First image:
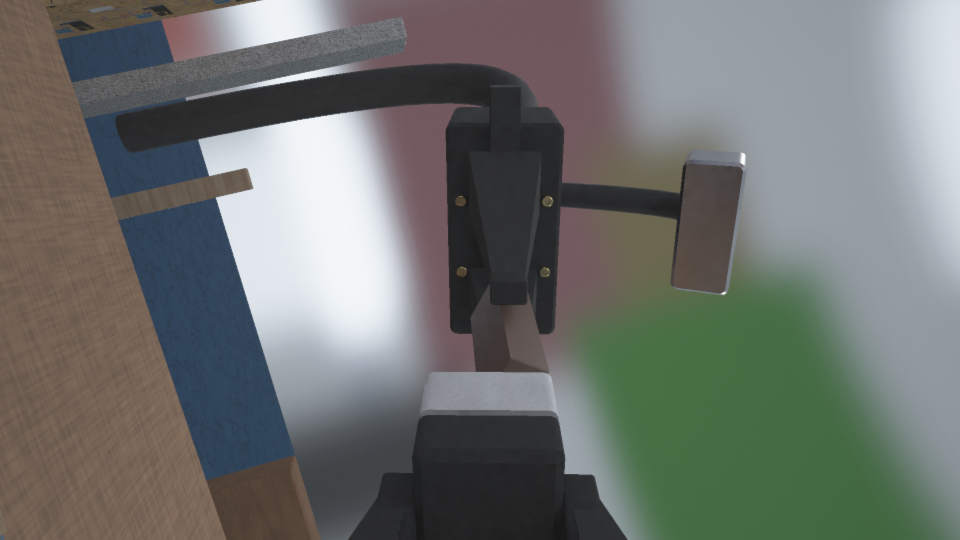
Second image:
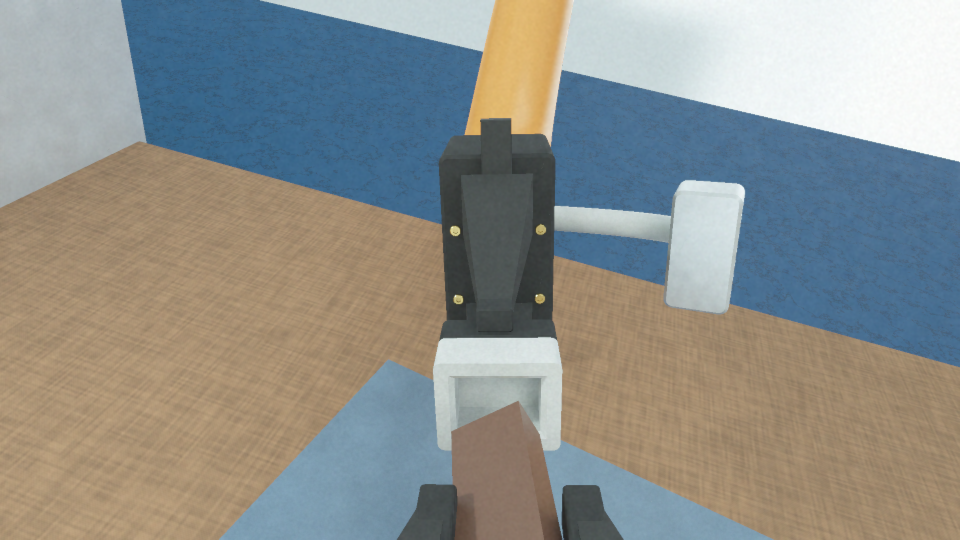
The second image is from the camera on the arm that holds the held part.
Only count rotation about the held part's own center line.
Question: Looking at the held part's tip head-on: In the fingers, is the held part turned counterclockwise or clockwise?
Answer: clockwise
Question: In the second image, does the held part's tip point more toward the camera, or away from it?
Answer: away
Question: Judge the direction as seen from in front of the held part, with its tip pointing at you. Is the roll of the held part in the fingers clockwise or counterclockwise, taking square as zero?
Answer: clockwise
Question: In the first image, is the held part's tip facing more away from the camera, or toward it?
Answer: toward
